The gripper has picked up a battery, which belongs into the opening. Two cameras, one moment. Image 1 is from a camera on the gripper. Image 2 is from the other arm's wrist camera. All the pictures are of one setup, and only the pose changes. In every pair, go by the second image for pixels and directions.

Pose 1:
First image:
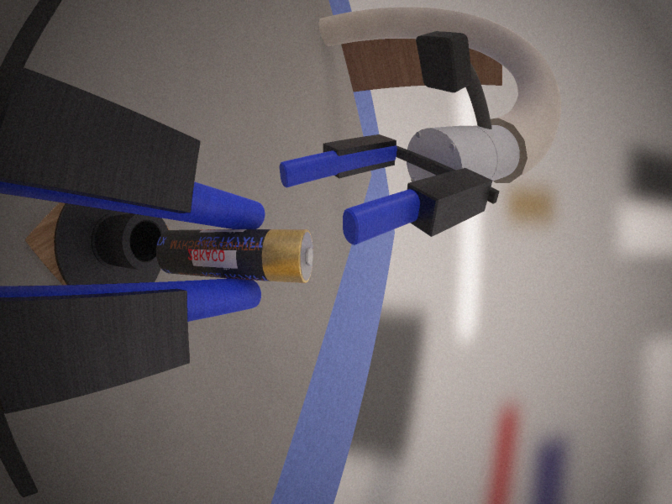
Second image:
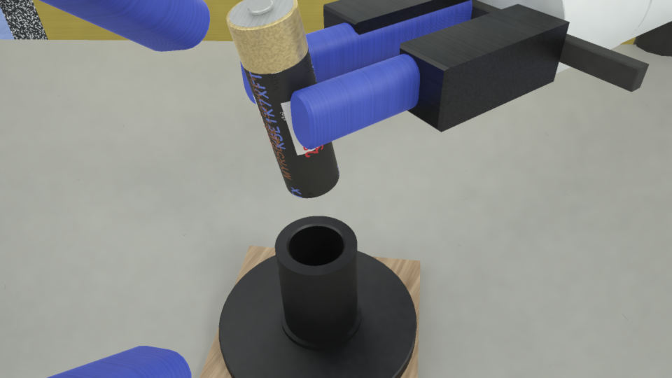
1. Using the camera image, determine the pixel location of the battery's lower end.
[312, 178]
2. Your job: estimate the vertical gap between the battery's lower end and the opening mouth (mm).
29 mm

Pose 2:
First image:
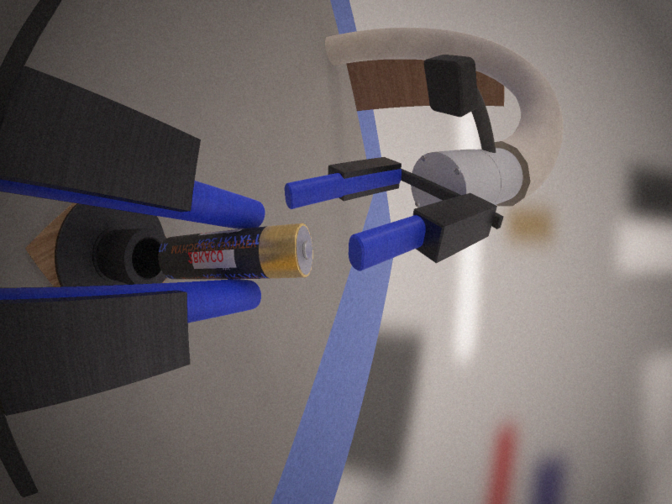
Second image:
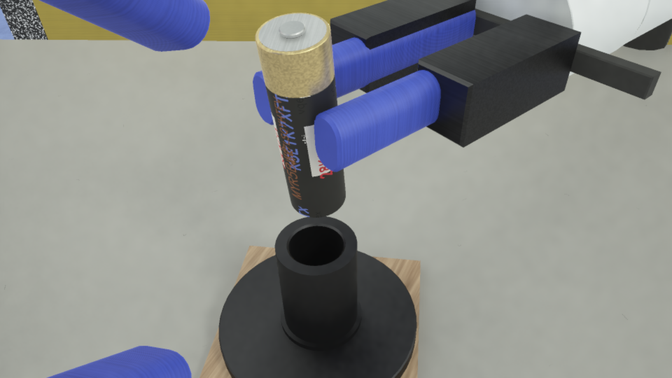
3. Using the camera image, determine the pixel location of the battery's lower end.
[318, 196]
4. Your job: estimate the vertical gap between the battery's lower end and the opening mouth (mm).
26 mm
